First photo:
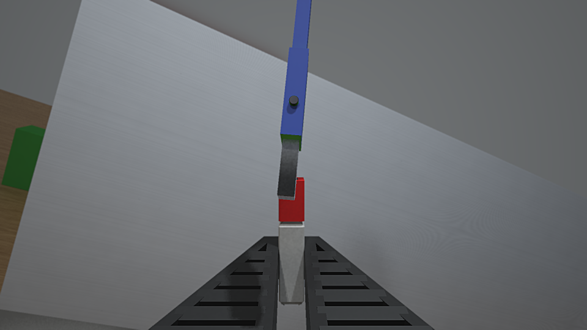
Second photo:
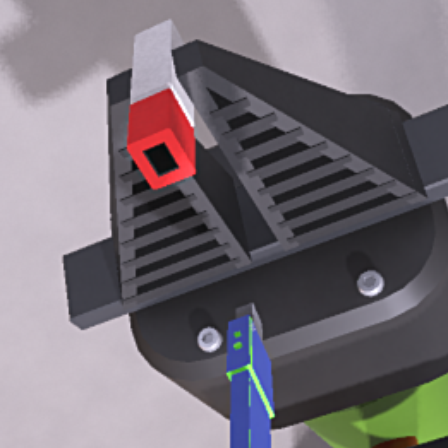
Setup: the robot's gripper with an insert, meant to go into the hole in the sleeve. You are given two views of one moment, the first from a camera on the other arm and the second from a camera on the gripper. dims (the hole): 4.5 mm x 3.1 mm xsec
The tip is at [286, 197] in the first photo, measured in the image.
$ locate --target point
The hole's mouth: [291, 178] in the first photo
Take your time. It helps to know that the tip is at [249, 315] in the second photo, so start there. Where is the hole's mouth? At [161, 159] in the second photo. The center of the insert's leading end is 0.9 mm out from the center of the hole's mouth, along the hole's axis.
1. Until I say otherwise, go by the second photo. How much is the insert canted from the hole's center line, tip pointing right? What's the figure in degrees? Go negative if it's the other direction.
3
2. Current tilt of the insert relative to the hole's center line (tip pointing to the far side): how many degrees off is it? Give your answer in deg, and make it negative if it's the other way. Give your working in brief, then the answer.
If it were straight, the insert would be seen about 44° from end-on
It's seen about 25° from end-on
Its tail end leans 44 - 25 = 19° to the near side, so its tip points to the far side
So: 19
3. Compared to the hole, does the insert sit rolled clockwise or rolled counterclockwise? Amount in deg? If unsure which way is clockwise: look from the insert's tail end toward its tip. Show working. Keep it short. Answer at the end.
Across its tip, its midline runs from [241, 318] to [257, 312]
Matched to the hole, that would run from [241, 319] to [257, 312]
So it's rolled about 2° clockwise
So: Clockwise, 2°
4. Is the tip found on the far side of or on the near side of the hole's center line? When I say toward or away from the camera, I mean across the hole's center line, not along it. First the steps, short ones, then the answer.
The second photo: tip at [249, 315], hole at [161, 159]
The first photo: tip at [286, 197], hole at [291, 178]
Let g be the gap along the axis, d the offset away from the second photo's camera, and s the offset to the right in the second photo
s ≈ 12.4 mm
In the second photo it looks 24.9 mm out along the axis: 0.56 g + 0.83 d - 0.07 s = 24.9
In the first photo it looks -3.2 mm out along the axis: 0.99 g - 0.11 d - 0.05 s = -3.2
Solving: g = 0.8 mm, d = 30.5 mm
So: Far side
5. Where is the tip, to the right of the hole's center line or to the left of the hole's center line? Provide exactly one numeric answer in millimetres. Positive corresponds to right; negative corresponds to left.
12.4
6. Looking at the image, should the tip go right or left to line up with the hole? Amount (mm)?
Left, 12.4 mm
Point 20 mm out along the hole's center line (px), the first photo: [291, 106]
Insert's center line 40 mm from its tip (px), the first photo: [304, 3]
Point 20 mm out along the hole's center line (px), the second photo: [159, 250]
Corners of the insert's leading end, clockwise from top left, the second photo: [236, 308], [252, 302], [261, 323], [246, 329]
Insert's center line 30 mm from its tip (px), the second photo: [250, 408]
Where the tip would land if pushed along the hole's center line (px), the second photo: [248, 312]
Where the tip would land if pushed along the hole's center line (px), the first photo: [286, 203]
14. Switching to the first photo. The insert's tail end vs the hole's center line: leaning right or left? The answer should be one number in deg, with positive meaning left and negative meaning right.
-5
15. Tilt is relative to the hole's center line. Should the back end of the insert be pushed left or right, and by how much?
Left, 5°
